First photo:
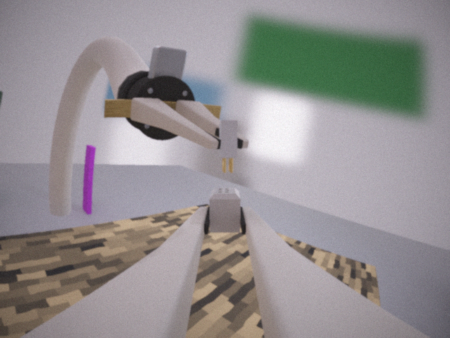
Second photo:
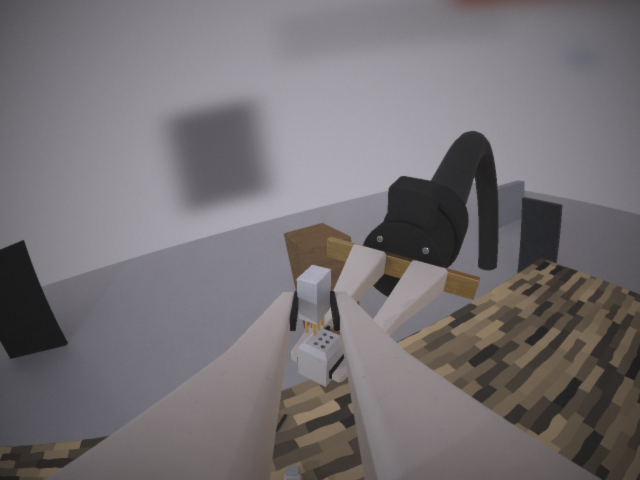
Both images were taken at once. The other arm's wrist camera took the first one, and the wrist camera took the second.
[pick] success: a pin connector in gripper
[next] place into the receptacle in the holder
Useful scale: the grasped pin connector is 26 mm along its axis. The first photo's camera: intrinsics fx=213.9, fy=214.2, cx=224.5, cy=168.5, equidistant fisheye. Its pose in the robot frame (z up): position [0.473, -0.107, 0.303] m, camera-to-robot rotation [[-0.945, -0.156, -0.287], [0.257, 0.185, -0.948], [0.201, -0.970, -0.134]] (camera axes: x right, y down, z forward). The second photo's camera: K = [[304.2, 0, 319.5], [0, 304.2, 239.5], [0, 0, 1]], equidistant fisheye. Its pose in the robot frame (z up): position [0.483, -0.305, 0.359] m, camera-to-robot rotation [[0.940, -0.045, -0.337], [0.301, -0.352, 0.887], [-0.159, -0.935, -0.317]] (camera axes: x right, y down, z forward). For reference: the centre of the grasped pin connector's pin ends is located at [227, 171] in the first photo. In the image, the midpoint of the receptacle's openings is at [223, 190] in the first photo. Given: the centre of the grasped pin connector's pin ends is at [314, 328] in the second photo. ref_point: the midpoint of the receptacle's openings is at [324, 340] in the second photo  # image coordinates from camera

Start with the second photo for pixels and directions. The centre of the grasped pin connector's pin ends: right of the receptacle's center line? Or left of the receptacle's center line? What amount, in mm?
3.9 mm left

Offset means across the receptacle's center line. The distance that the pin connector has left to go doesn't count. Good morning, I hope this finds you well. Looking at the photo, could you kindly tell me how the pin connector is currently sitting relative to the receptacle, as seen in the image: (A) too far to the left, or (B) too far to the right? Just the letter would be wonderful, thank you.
A

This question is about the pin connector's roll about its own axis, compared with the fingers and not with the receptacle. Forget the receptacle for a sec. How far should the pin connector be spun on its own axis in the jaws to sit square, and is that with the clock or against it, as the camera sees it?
28 degrees against the clock

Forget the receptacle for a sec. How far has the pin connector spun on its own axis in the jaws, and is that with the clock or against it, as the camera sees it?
28 degrees with the clock

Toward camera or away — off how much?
2.5 mm toward the camera.

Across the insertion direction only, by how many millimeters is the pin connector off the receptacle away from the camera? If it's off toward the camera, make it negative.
-2.5 mm

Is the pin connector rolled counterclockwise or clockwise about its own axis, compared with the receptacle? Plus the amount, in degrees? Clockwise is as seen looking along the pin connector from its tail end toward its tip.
5° counterclockwise

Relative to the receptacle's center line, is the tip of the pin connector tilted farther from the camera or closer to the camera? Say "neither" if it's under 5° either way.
neither
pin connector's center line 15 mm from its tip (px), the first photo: [227, 142]
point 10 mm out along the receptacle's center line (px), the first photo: [223, 170]
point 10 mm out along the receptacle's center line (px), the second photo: [324, 322]
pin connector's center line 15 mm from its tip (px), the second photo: [314, 298]
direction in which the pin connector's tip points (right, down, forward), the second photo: [0.00, 0.91, 0.41]
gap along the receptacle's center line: 9.1 mm
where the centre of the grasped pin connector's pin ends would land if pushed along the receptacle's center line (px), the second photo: [314, 344]
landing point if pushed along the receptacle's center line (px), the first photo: [227, 188]
